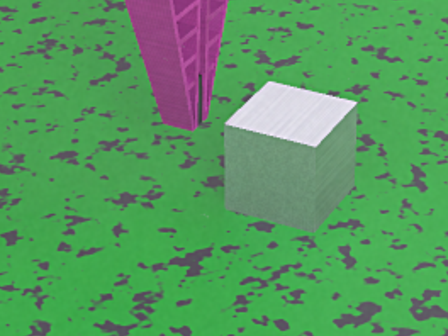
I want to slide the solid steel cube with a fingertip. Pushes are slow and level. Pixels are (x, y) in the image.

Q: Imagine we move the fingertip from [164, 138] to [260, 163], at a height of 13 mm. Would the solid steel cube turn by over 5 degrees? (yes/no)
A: no
